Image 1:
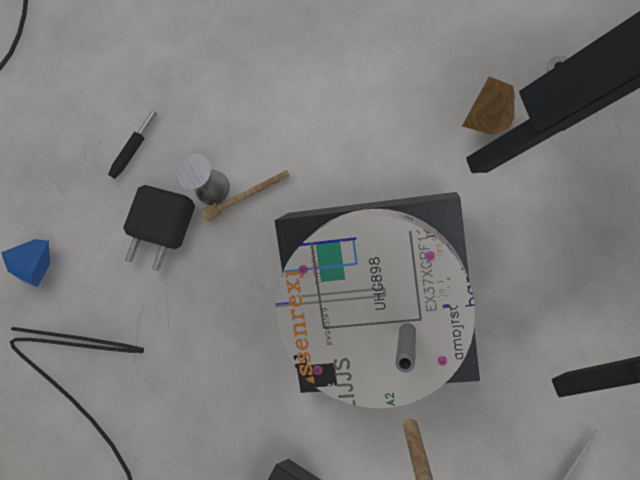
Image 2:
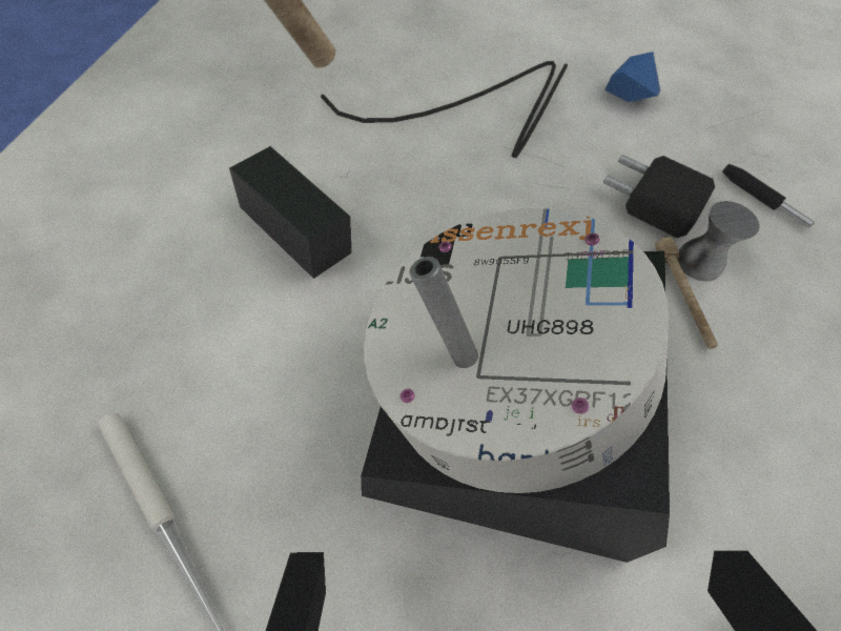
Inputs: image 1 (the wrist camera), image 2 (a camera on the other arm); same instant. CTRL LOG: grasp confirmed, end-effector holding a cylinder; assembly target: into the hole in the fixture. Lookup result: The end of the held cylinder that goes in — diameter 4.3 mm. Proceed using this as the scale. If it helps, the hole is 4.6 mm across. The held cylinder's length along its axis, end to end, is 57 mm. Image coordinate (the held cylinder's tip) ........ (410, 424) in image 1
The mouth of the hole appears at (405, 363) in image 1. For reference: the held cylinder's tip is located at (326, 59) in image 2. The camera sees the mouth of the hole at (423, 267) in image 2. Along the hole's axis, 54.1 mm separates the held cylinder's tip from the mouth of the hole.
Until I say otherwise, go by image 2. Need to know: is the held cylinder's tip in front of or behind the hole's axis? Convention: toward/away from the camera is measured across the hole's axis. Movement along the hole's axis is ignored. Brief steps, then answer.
Image 2: tip at (326, 59), hole at (423, 267)
Image 1: tip at (410, 424), hole at (405, 363)
Let g be the gap along the axis, d the offset away from image 2's camera, and s the offset to the right in image 2
s ≈ 0.0 mm
In image 2 it looks 35.7 mm out along the axis: 0.71 g + 0.71 d = 35.7
In image 1 it looks 2.7 mm across the axis (right is positive): -0.74 d - 0.67 s = 2.7
Solving: g = 53.9 mm, d = -3.6 mm
So: in front
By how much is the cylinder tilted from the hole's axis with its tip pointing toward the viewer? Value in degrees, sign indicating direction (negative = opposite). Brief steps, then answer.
If it were straight, the cylinder would be seen about 67° from end-on
It's seen about 64° from end-on
Its tail end leans 67 - 64 = 3° toward the viewer, so its tip points away from the viewer
So: -3
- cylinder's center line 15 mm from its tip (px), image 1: (418, 456)
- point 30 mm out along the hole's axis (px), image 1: (402, 396)
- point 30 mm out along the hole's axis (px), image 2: (377, 167)
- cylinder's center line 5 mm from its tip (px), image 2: (306, 33)
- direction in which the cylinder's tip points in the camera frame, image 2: [0.46, 0.44, 0.77]
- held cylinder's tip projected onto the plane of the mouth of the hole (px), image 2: (428, 278)
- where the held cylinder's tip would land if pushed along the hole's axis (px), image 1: (412, 358)
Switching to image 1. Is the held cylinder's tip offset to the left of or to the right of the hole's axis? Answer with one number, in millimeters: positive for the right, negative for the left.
2.8
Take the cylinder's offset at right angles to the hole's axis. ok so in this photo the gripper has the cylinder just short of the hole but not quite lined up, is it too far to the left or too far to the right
too far to the right
